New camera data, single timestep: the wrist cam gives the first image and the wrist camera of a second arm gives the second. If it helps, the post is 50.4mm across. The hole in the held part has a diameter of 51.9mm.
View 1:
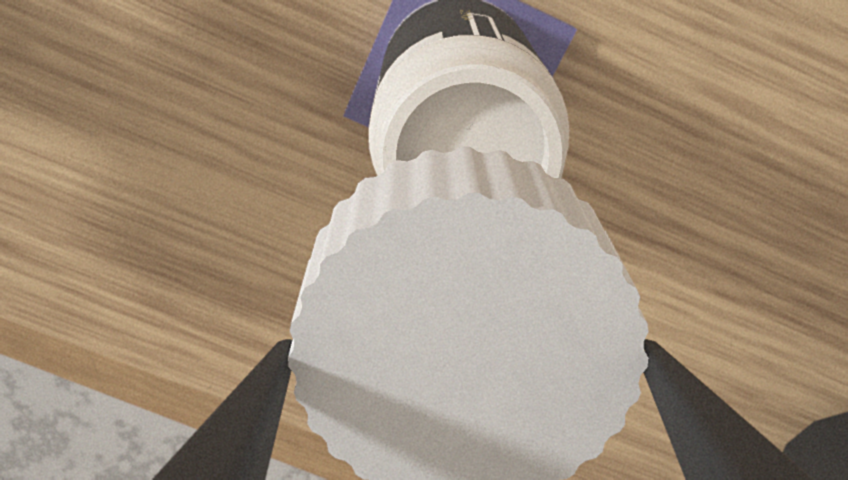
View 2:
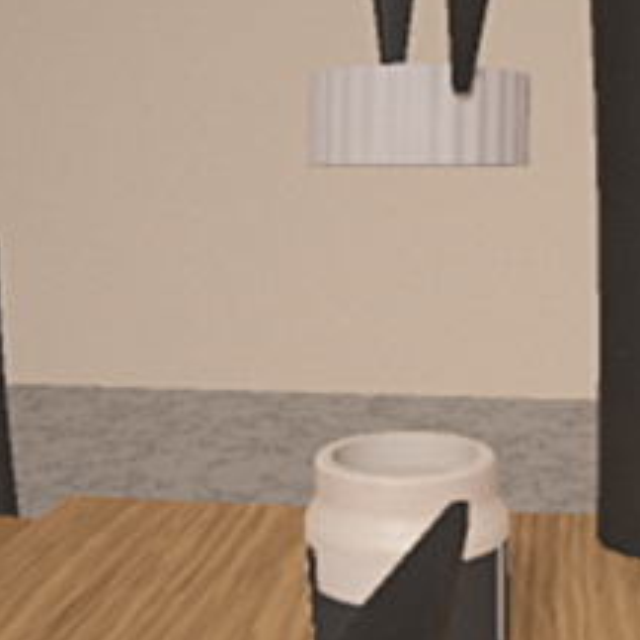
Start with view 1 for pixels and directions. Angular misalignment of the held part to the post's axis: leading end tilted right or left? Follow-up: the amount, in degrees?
0°
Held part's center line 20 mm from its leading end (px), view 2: (419, 89)
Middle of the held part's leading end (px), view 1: (461, 296)
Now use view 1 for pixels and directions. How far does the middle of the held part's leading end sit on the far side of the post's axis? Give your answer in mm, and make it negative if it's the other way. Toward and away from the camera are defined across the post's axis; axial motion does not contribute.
+1
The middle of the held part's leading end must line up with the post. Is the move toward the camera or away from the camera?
Toward
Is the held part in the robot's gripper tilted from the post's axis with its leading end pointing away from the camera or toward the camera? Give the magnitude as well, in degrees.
0°
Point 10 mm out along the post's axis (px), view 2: (404, 417)
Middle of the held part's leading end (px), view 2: (418, 165)
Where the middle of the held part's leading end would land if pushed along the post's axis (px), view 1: (449, 165)
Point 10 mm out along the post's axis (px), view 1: (474, 170)
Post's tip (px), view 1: (472, 158)
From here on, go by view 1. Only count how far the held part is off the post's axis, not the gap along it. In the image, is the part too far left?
Yes
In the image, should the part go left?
No
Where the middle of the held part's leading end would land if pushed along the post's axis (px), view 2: (418, 458)
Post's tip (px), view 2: (405, 453)
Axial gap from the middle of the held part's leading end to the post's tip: 78 mm
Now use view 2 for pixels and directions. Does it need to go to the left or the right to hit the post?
left
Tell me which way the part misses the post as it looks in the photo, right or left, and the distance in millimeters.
Right, 4 millimeters
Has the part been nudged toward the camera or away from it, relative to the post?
Toward it
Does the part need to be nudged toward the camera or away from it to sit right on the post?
Away from it
